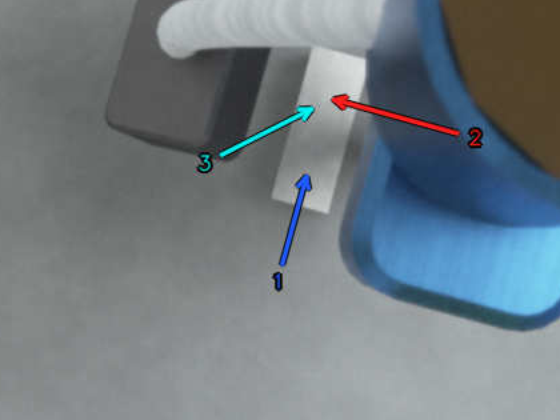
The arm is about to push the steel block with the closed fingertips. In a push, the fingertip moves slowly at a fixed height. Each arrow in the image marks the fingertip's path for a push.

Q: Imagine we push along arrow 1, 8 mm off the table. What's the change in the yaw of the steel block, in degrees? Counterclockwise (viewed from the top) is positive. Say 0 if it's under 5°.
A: 0
